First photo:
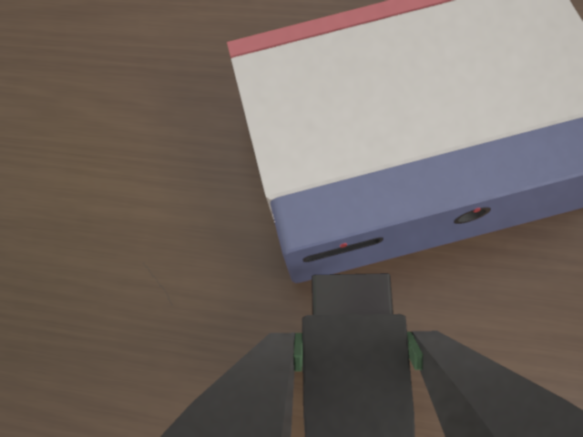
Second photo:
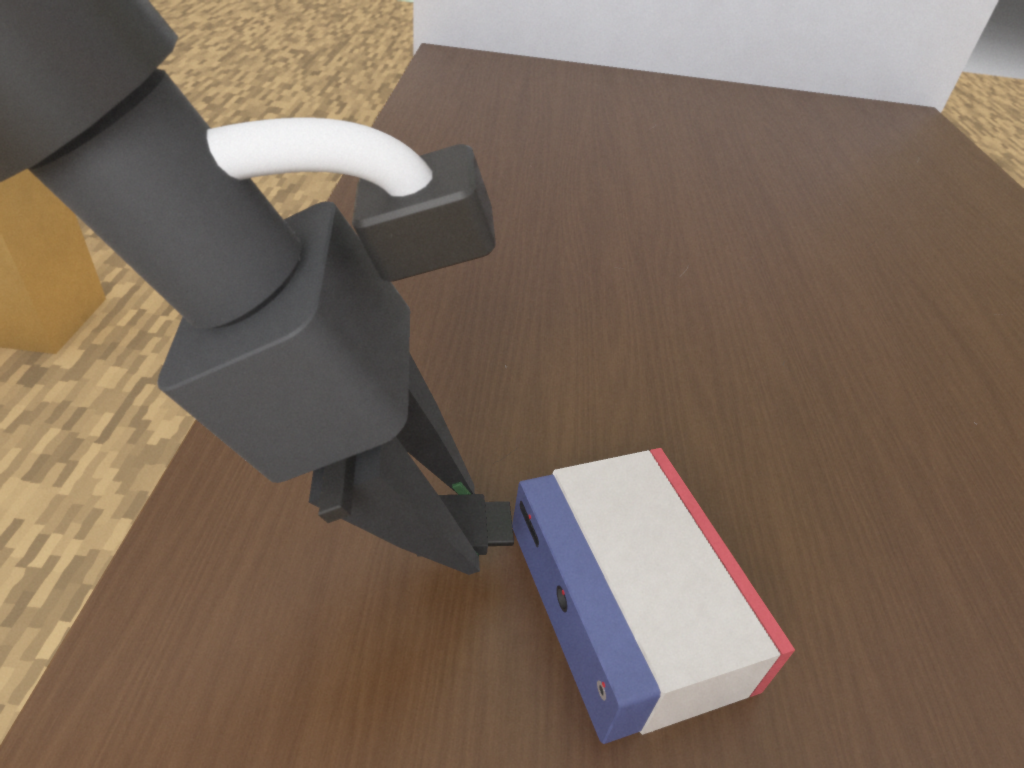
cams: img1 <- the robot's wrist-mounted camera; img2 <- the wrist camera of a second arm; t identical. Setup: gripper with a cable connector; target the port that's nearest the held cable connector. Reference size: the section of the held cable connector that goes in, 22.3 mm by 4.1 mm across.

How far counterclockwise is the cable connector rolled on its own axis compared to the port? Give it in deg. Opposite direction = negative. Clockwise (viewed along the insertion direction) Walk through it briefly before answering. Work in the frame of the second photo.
Across its tip, its midline runs from (509, 502) to (513, 544)
Matched to the port, that would run from (509, 503) to (513, 543)
So it's rolled about 2° clockwise
Answer: -2

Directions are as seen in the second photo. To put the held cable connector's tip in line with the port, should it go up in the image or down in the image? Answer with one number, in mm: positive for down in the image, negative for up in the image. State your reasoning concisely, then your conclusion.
Tip at (511, 523), port at (529, 523)
Gap along the axis ≈ 8.8 mm
Pushed straight in, it lands at (529, 518)
Its miss has a component of 4.3 px up in the image
Scale that way ≈ 2.23 px/mm
Offset = 4.3 / 2.23 = 1.9 mm
Answer: 1.9

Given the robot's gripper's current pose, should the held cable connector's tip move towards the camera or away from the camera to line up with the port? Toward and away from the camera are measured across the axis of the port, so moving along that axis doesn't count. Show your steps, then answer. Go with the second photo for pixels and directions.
The second photo: tip at (511, 523), port at (529, 523)
The first photo: tip at (350, 275), port at (343, 249)
Let g be the gap along the axis, d the offset away from the second photo's camera, and s the offset downward in the second photo
s ≈ -1.9 mm
In the second photo it looks 7.7 mm out along the axis: 0.96 g + 0.29 d = 7.7
In the first photo it looks -0.1 mm across the axis (right is positive): -0.64 d + 0.77 s = -0.1
Solving: g = 8.7 mm, d = -2.1 mm
Answer: away

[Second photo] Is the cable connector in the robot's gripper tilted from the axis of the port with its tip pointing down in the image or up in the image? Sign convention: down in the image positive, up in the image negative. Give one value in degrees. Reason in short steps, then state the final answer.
Tip at (511, 523)
20 mm back along its center line: (467, 524)
If it were straight, that would be at (469, 532)
The difference has a component of 8.7 px up in the image
At about 2.28 px/mm, that's 8.7 / 2.28 = 3.8 mm
Its tail end leans asin(3.8 / 20) = 11° that way, so its tip points down in the image
Answer: 11

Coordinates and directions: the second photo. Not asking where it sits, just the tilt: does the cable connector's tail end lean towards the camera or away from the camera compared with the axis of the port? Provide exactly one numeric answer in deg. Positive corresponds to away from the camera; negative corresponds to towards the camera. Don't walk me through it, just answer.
8

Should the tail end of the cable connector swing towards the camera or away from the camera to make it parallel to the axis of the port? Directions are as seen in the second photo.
towards
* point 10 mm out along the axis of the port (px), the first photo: (352, 281)
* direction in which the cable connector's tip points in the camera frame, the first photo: [-0.01, -0.94, 0.35]
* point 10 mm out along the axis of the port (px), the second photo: (508, 528)
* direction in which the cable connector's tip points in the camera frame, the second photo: [0.99, 0.00, 0.13]
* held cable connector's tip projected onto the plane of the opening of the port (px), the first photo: (342, 247)
